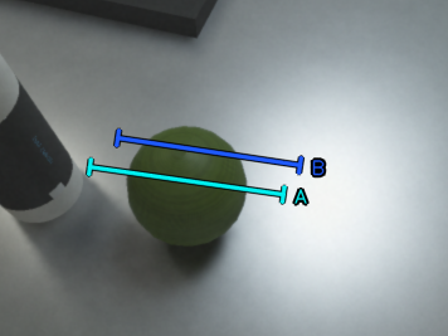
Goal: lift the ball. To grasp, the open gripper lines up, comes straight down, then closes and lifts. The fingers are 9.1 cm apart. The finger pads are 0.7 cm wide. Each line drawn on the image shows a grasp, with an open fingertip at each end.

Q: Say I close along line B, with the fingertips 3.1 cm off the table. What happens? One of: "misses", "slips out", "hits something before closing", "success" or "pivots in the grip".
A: slips out
